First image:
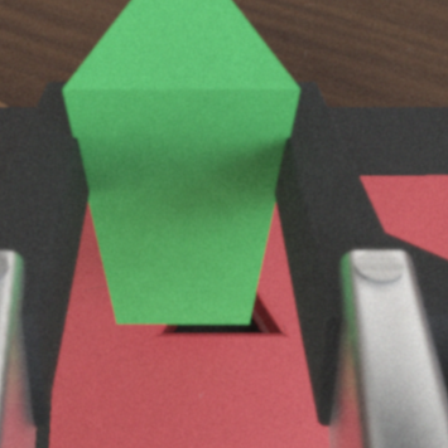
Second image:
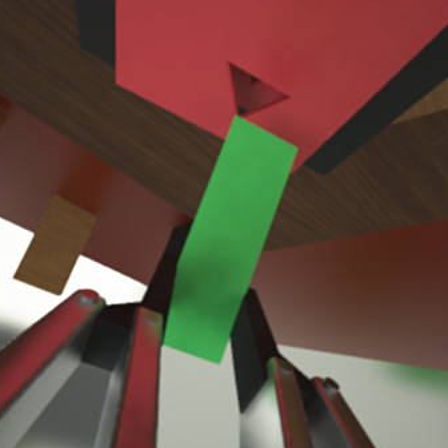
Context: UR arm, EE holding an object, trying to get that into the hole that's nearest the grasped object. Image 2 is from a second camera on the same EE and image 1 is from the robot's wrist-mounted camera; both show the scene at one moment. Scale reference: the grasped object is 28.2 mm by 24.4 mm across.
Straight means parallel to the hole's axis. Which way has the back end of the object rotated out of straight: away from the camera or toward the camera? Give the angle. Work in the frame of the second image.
Away from the camera, 7°

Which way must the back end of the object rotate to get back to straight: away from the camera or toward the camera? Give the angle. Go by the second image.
Toward the camera, 7°

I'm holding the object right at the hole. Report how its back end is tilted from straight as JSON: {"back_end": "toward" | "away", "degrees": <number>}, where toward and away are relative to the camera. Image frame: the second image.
{"back_end": "away", "degrees": 7}

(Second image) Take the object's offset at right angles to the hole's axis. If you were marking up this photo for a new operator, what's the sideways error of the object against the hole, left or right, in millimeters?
Right, 9.7 mm
